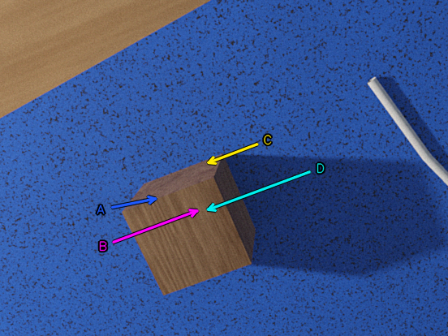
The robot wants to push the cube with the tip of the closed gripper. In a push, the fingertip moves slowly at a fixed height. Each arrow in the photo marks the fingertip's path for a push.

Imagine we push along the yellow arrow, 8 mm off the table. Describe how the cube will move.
It slides, and turns counterclockwise by about 35° (seen from above).

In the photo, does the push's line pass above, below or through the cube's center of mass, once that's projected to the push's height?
Above it

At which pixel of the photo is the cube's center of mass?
(194, 221)

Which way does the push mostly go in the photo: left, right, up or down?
left
